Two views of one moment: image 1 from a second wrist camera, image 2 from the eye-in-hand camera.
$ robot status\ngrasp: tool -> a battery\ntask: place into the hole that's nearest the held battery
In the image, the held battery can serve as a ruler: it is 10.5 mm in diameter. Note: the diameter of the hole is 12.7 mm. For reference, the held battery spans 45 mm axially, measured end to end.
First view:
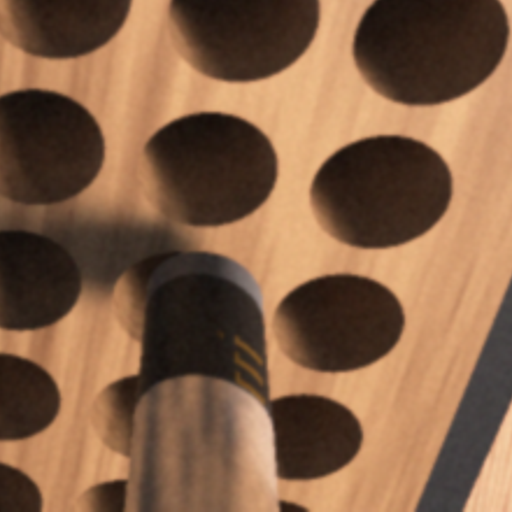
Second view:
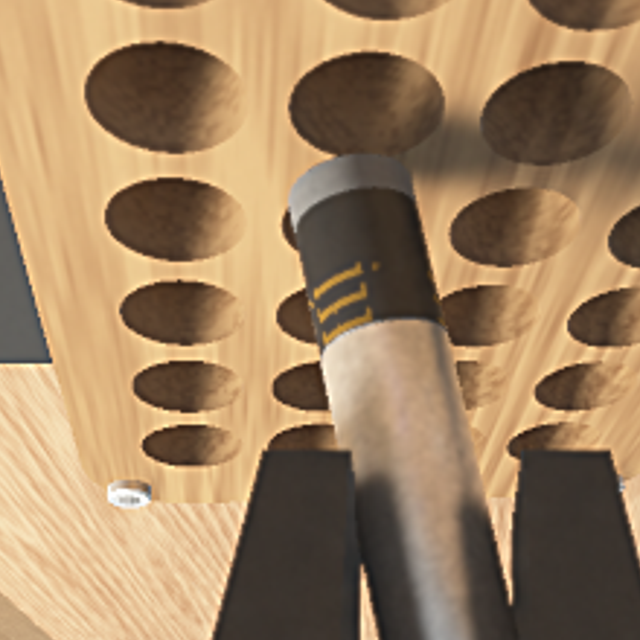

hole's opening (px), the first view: [176, 303]
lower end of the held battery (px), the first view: [204, 296]
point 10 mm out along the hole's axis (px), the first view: [187, 387]
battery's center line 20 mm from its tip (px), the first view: [201, 484]
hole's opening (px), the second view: [367, 108]
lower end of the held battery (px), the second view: [349, 188]
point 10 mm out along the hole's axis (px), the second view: [375, 213]
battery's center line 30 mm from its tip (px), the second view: [422, 522]
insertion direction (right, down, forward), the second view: [-0.08, -0.94, 0.32]
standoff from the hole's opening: 4.0 mm
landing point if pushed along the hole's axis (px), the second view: [346, 148]
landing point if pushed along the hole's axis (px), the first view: [199, 265]
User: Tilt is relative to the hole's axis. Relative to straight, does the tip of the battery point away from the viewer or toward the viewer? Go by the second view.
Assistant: toward
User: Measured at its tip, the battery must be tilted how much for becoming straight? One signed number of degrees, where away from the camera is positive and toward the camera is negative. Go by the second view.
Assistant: +4°
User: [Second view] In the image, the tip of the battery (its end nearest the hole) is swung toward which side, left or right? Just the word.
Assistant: left
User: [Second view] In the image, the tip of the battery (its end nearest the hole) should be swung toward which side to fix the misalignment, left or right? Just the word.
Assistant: right
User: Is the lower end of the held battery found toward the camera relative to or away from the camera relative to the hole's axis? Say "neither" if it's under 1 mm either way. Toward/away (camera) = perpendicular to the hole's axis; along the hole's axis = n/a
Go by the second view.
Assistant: away
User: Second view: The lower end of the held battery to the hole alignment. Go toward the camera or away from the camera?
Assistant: toward
